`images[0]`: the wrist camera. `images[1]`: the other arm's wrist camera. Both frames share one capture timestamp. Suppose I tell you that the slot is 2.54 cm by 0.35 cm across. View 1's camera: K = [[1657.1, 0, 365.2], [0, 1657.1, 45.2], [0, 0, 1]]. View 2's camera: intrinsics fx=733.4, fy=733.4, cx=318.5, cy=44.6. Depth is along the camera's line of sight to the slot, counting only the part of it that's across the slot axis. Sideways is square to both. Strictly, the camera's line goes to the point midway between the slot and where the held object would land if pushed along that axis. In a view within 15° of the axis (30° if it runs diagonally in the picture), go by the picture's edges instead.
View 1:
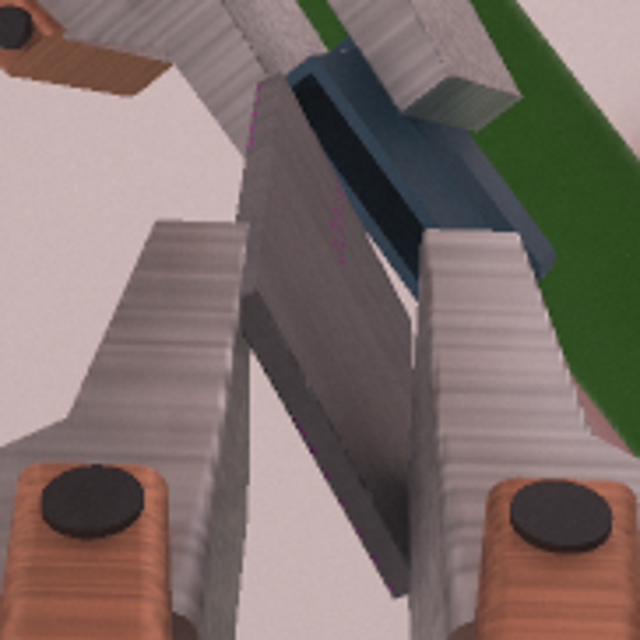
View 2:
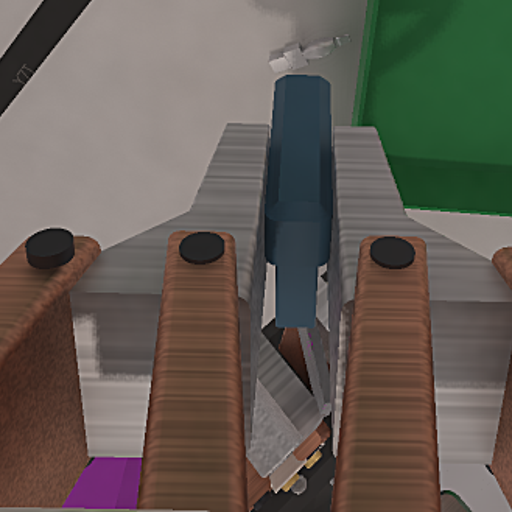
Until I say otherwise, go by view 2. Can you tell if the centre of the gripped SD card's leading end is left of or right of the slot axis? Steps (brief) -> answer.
Leading end at (313, 330), slot at (297, 252)
Gap along the axis ≈ 20.5 mm
Pushed straight in, it lands at (317, 254)
Its miss has a component of 19.7 px right
Scale that way ≈ 6.13 px/mm
Offset = 19.7 / 6.13 = 3.2 mm
=> right

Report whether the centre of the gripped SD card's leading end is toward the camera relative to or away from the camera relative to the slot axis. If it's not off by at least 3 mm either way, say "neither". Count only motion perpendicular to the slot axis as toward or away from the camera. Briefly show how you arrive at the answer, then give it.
View 2: leading end at (313, 330), slot at (297, 252)
View 1: leading end at (336, 204), slot at (378, 195)
Let g be the gap along the axis, d the offset away from view 2's camera, and s the offset to the right in view 2
s ≈ 3.2 mm
In view 2 it looks 13.4 mm out along the axis: 0.64 g - 0.77 d + 0.02 s = 13.4
In view 1 it looks -0.8 mm across the axis (down is positive): 0.98 d - 0.2 s = -0.8
Solving: g = 20.6 mm, d = -0.2 mm
=> neither

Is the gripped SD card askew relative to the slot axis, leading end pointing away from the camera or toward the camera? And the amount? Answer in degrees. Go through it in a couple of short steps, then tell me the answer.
Leading end at (313, 330)
30 mm back along its center line: (309, 355)
If it were straight, that would be at (308, 421)
The difference has a component of 57.9 px away from the camera
At about 4.56 px/mm, that's 57.9 / 4.56 = 12.7 mm
Its back end leans asin(12.7 / 30) = 25° that way, so its leading end points toward the camera
=> toward, 25 degrees

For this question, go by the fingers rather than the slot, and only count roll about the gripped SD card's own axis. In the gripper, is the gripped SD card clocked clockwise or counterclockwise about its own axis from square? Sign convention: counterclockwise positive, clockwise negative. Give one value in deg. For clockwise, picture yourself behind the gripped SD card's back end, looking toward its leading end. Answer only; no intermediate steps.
+27

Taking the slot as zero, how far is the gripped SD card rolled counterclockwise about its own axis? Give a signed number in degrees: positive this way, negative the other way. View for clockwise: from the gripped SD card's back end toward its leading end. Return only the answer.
-16
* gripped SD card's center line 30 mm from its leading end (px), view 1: (328, 432)
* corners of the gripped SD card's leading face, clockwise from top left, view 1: (257, 81), (282, 70), (411, 319), (387, 328)
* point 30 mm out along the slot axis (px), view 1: (267, 249)
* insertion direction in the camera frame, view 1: [0.28, -0.05, 0.96]
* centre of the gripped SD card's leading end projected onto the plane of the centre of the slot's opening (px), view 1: (403, 172)
